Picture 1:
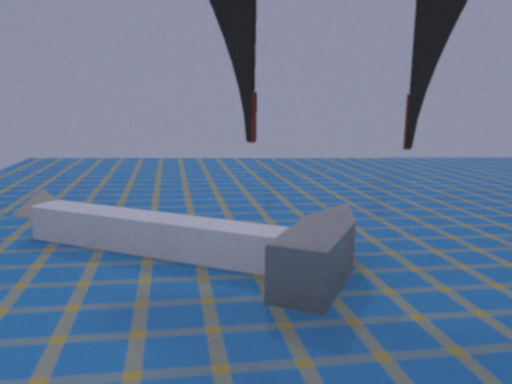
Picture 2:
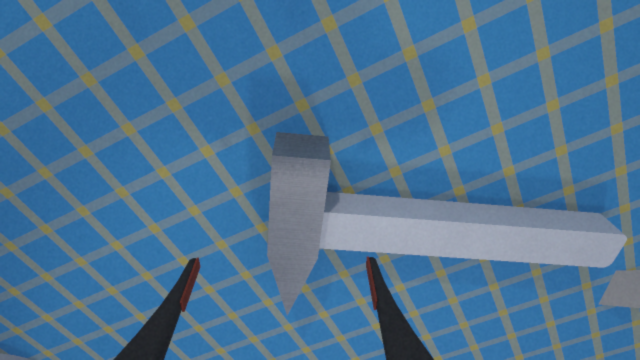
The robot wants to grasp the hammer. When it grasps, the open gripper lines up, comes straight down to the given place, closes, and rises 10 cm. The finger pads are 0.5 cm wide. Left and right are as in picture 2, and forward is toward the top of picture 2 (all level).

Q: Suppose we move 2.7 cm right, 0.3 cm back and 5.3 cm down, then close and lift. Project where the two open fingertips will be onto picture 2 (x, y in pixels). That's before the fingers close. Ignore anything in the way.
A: (283, 190) and (407, 190)

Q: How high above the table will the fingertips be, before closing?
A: 1.0 cm

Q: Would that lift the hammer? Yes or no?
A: No
